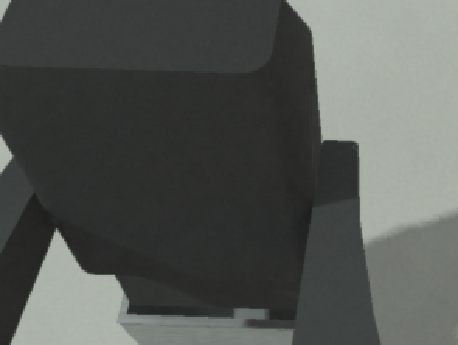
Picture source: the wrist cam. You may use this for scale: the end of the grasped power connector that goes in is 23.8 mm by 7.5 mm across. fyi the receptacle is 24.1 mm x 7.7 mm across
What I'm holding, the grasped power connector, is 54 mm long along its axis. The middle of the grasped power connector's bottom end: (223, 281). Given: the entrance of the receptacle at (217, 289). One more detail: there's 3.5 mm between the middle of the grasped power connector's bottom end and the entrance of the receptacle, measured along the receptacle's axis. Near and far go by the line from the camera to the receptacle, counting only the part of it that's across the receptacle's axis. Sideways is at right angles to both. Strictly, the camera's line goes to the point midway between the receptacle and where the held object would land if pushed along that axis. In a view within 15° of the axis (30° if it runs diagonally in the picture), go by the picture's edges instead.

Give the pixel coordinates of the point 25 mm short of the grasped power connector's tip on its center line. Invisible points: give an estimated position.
(193, 188)
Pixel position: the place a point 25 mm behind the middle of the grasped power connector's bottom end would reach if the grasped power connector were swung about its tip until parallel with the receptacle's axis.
(188, 210)
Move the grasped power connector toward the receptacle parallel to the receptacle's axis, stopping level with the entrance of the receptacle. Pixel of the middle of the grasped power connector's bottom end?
(228, 289)
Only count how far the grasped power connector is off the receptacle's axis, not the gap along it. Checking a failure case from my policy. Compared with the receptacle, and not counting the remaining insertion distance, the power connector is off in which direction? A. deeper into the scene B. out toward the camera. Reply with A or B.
B
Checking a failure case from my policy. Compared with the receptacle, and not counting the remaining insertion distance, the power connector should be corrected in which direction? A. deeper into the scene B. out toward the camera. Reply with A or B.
A
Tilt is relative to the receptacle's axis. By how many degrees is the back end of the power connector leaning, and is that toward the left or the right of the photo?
4°, toward the right.
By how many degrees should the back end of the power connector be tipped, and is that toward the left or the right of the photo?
4°, toward the left.
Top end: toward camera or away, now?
away
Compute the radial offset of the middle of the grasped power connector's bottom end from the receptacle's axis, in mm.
2 mm
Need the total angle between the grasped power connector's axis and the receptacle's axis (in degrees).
6°
